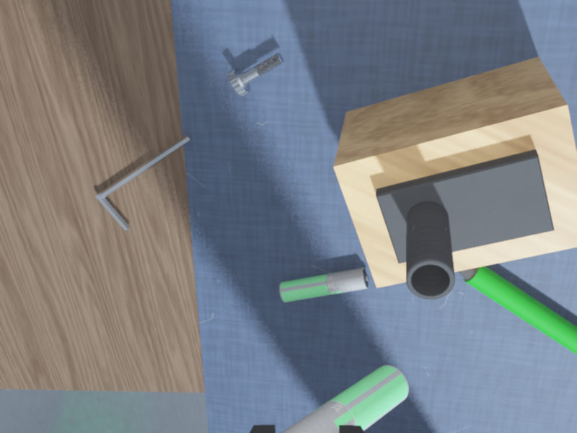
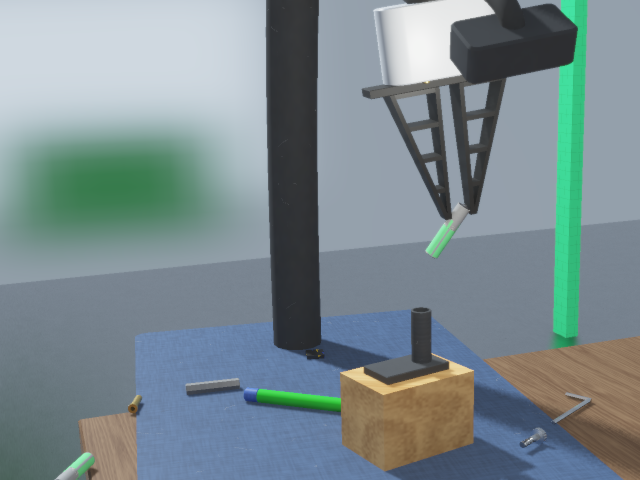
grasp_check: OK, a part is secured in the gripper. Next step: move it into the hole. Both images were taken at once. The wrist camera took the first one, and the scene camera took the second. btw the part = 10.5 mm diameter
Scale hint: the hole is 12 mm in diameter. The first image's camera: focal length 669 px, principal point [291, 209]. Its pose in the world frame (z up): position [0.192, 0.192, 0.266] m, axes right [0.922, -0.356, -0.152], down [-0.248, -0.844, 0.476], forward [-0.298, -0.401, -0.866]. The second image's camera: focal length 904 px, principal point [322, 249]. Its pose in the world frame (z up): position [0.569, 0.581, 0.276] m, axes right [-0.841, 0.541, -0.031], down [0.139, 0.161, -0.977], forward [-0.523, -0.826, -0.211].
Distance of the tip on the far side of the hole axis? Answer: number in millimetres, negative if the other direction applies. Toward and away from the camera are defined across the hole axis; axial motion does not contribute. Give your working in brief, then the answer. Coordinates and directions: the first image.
The first image: tip at [392, 383], hole at [430, 280]
The second image: tip at [431, 254], hole at [421, 309]
Let g be the gap along the axis, d the offset away from the first image's camera, and s the offset to the right in the first image
s ≈ -11.1 mm
In the first image it looks 27.3 mm out along the axis: 0.56 g + 0.82 d + 0.04 s = 27.3
In the second image it looks 40.7 mm out along the axis: 0.96 g + 0.26 d - 0.11 s = 40.7
Solving: g = 39.2 mm, d = 7.1 mm
Answer: 7.1

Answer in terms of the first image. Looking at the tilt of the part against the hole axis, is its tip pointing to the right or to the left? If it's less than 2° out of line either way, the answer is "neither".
right

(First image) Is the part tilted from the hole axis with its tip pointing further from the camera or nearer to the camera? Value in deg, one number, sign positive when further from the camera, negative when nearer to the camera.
17
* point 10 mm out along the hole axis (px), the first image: [431, 299]
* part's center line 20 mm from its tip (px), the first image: [350, 413]
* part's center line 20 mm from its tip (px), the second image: [446, 233]
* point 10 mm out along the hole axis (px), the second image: [421, 296]
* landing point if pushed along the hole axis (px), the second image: [431, 306]
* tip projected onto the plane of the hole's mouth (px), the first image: [395, 297]
